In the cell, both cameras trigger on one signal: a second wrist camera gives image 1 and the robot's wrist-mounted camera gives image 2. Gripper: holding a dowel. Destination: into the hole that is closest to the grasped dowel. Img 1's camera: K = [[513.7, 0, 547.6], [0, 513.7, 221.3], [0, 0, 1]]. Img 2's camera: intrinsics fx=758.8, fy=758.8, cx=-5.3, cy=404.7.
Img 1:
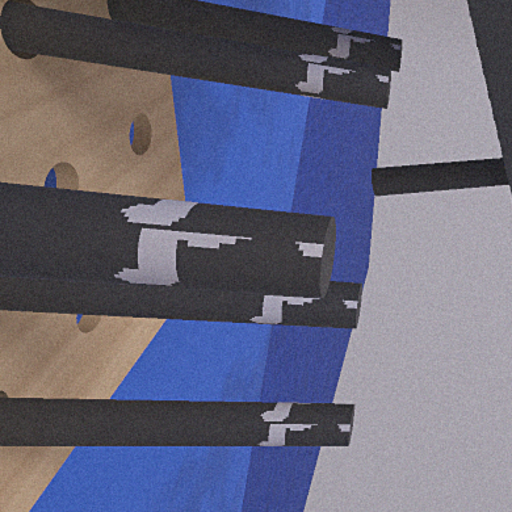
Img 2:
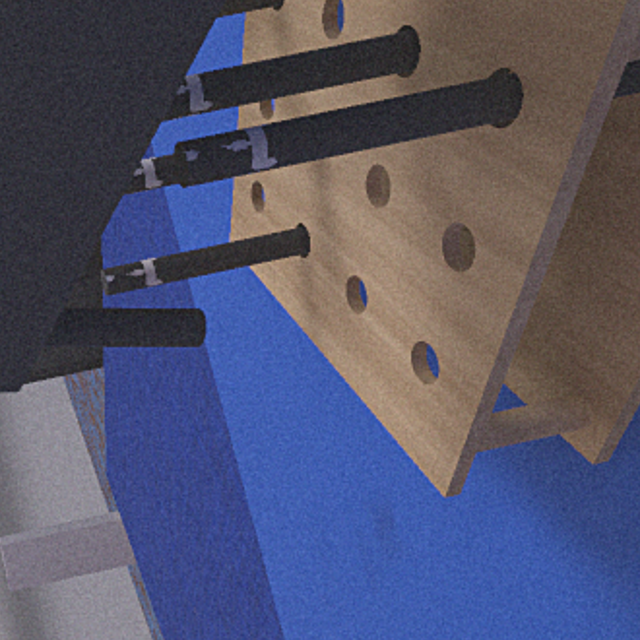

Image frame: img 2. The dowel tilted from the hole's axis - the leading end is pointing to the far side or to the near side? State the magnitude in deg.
8 degrees to the far side

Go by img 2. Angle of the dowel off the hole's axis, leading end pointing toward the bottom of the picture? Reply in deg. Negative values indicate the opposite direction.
+12

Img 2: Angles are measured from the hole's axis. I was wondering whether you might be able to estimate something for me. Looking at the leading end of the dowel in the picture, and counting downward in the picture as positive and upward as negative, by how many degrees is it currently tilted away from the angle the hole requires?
+12°

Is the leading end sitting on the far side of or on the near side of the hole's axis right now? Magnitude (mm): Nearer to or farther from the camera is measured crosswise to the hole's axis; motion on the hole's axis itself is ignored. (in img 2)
2 mm to the far side
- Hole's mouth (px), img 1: (140, 134)
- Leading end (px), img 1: (374, 182)
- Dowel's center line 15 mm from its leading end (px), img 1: (463, 174)
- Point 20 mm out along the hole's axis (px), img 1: (286, 153)
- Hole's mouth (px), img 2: (458, 247)
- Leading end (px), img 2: (198, 327)
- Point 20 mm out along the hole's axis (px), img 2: (303, 280)
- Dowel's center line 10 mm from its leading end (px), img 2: (122, 327)
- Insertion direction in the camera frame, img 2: [0.98, -0.21, 0.03]
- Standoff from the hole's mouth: 33 mm
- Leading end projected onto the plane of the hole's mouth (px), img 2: (453, 273)
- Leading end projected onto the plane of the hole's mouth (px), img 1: (145, 154)

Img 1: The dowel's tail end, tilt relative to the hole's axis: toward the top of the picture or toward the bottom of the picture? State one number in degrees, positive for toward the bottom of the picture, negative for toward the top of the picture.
-12

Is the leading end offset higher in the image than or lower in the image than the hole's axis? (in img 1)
Lower

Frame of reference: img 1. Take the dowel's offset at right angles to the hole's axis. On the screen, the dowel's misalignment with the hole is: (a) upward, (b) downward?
(b) downward

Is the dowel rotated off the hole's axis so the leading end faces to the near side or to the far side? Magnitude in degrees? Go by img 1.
7 degrees to the far side
